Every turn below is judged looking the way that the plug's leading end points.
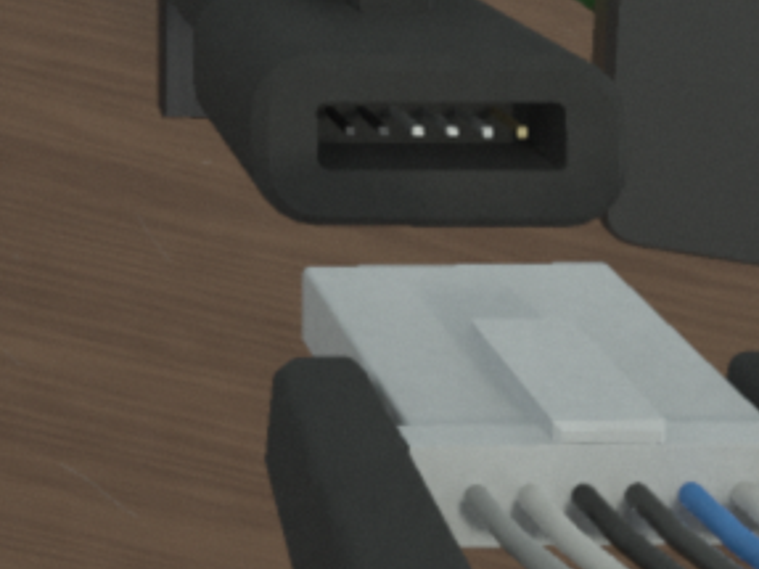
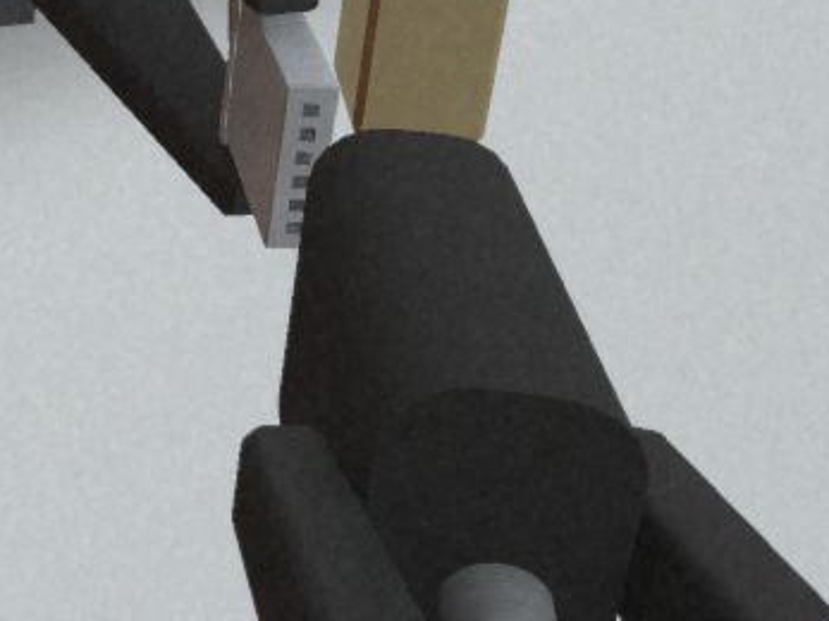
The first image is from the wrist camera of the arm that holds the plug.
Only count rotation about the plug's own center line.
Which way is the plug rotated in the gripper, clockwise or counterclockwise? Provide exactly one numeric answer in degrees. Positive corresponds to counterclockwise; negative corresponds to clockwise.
0
